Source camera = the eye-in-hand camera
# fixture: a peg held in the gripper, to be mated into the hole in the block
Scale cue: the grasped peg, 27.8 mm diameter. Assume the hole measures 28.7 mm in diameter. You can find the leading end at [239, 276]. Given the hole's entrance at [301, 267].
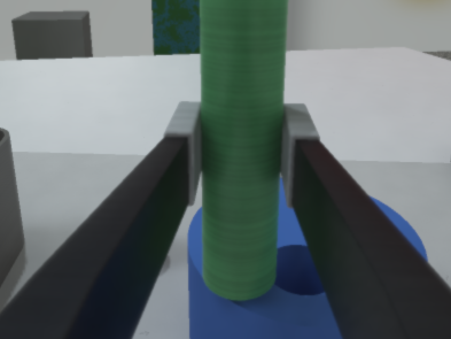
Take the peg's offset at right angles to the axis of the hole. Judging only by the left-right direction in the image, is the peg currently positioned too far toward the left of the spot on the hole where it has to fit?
Yes
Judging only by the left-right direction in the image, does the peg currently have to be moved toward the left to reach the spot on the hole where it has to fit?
No
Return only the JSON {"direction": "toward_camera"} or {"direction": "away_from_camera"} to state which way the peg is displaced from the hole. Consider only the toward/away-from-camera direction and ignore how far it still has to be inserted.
{"direction": "toward_camera"}
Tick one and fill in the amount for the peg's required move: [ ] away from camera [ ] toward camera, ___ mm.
Away from camera, 7.9 mm
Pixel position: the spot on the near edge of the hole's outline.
[302, 295]
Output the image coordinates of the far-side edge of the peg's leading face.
[242, 256]
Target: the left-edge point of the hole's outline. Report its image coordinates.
[264, 264]
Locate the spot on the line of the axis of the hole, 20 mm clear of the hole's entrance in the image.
[303, 223]
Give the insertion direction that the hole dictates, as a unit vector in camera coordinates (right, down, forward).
[-0.01, 0.96, 0.27]
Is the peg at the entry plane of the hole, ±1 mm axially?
Yes
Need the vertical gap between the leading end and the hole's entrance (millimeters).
0.1 mm
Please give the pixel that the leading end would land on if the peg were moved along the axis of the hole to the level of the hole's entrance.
[239, 277]
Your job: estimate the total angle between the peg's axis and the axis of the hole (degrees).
0.0 deg
